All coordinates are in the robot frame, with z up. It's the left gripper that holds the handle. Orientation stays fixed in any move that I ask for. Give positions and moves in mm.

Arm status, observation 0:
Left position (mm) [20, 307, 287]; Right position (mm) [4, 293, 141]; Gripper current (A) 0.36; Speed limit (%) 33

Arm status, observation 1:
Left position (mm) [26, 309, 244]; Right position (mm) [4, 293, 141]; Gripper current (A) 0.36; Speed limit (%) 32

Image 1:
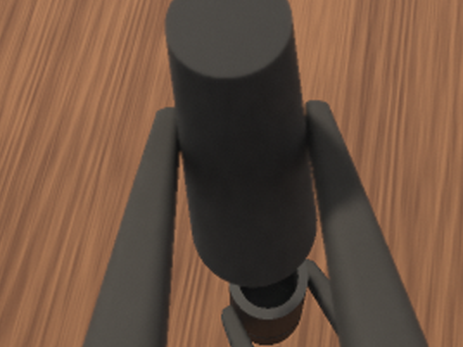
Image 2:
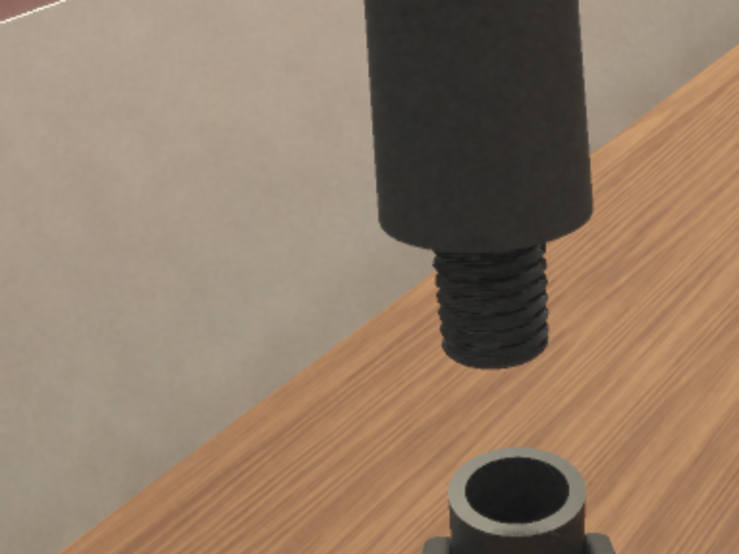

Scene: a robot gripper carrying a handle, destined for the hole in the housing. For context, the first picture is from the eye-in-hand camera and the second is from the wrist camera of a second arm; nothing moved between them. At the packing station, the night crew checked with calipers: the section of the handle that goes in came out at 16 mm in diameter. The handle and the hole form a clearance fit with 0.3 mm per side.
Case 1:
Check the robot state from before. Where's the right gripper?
[4, 293, 141]

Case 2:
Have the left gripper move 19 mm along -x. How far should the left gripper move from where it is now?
[-19, 0, 0]

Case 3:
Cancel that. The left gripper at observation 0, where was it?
[20, 307, 287]
